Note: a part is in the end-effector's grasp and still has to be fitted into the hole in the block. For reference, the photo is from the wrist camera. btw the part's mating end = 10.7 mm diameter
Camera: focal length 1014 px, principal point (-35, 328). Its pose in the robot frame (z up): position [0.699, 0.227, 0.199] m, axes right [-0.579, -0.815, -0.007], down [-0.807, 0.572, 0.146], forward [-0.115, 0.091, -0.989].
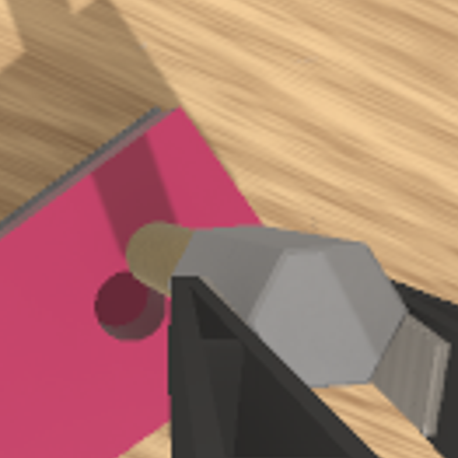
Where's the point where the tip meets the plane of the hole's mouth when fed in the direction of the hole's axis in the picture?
(154, 253)

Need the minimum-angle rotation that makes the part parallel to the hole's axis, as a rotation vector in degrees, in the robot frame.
[-1, 2, 0]

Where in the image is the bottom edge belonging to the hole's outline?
(129, 341)

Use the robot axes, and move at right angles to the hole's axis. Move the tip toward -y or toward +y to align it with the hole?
+y

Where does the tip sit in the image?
(156, 253)

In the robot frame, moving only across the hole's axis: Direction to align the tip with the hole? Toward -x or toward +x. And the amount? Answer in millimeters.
-x, 5.2 mm

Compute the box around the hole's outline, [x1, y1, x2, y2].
[94, 270, 166, 341]

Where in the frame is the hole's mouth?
(130, 306)

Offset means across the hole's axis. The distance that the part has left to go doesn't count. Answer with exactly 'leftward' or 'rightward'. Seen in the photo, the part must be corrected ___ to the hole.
leftward

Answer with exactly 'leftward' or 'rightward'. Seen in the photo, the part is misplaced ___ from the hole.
rightward

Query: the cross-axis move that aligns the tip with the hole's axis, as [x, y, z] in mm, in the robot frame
[-5.2, 8.4, 0.0]

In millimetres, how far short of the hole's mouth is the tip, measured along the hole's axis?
Hard to tell when looking along the axis: roughly 0 to 16 mm. A look from the side would help.

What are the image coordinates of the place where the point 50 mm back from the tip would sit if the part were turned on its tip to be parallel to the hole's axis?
(231, 284)

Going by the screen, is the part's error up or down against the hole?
The error is up on the screen.

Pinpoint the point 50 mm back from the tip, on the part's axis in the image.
(246, 287)

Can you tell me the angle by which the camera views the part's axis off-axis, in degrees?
13 degrees
